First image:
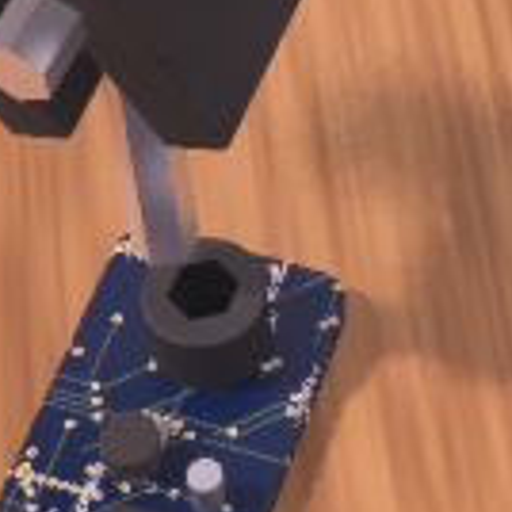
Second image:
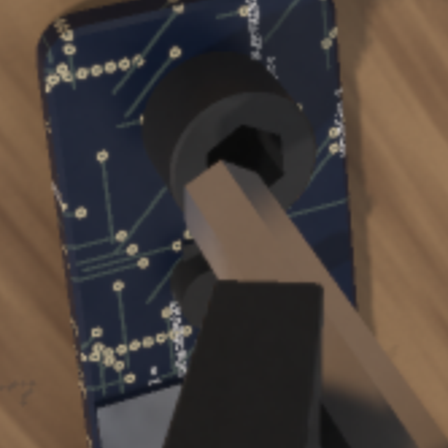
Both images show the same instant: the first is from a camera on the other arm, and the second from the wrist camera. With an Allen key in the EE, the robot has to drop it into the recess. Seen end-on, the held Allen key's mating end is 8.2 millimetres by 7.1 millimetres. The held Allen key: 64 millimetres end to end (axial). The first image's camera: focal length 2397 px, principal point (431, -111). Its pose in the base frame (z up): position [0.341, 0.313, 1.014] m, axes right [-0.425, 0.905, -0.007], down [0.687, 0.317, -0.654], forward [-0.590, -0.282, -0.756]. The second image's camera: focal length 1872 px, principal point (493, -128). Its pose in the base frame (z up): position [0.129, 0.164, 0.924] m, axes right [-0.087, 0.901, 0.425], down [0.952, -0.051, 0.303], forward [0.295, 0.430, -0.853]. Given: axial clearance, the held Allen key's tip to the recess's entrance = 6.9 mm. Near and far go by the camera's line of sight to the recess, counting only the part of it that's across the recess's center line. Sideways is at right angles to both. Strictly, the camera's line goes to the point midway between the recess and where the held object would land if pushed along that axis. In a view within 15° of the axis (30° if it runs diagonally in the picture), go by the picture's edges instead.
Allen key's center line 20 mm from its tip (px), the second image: (289, 301)
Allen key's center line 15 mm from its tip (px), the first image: (153, 170)
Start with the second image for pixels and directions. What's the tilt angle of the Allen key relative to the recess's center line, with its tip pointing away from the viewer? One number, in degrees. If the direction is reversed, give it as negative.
0
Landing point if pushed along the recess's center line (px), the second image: (199, 165)
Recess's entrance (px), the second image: (245, 164)
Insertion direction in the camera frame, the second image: [-0.42, -0.30, 0.85]
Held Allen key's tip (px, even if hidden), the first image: (165, 240)
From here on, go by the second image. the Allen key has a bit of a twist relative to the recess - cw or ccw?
cw
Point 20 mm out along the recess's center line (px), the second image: (314, 260)
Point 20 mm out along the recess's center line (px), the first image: (189, 197)
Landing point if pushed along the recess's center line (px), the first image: (170, 271)
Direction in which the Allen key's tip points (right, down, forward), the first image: [0.01, 0.65, 0.76]
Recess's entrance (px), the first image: (203, 289)
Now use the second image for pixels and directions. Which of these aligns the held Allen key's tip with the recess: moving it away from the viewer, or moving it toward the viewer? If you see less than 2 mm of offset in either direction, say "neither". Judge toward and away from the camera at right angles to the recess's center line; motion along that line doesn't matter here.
Away
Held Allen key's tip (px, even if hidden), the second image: (219, 196)
